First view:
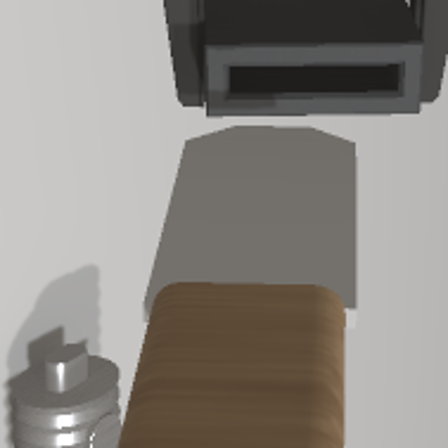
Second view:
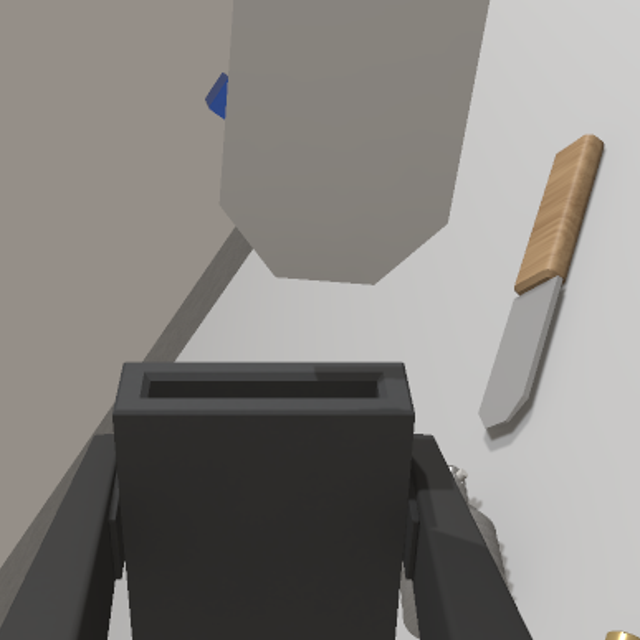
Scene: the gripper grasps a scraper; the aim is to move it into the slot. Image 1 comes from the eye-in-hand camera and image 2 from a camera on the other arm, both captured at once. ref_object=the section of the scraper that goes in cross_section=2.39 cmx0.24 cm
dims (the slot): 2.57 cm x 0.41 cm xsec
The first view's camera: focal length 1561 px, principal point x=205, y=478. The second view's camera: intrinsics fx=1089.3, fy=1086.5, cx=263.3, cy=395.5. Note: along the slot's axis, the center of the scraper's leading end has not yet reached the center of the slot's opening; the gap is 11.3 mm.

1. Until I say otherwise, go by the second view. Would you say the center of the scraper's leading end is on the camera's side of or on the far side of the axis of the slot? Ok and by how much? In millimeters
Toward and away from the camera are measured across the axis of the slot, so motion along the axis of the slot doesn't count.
3.9 mm to the far side
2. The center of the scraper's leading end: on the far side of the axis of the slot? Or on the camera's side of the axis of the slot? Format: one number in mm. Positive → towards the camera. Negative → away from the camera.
-3.9
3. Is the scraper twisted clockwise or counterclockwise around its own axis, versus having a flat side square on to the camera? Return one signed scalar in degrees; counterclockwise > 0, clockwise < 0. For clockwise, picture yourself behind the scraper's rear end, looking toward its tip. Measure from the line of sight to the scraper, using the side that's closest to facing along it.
6
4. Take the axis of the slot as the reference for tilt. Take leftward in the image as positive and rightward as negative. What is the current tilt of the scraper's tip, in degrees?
5°
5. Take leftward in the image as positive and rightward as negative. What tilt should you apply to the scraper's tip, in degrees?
-5°
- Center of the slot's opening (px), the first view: x=314, y=80
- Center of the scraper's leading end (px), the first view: x=272, y=130
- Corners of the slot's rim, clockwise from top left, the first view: x=228, y=68, x=400, y=65, x=398, y=92, x=228, y=95
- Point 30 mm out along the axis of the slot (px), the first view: x=328, y=149
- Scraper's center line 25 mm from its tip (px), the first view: x=264, y=195
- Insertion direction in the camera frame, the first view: [-0.01, -0.52, 0.85]
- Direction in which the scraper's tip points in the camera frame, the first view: [0.08, -0.53, 0.84]
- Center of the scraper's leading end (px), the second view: x=324, y=278
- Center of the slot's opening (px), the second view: x=263, y=385
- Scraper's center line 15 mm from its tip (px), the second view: x=341, y=145
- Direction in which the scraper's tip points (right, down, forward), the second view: [-0.09, 0.85, 0.52]
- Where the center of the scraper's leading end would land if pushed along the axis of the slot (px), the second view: x=321, y=368
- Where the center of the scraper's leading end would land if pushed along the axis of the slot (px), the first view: x=269, y=105
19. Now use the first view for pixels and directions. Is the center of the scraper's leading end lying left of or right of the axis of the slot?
Left
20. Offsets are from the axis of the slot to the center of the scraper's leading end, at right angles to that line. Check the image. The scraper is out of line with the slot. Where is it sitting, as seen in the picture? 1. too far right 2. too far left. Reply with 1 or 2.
2
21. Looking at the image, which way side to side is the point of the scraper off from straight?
Right
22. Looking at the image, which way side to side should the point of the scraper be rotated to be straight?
Left
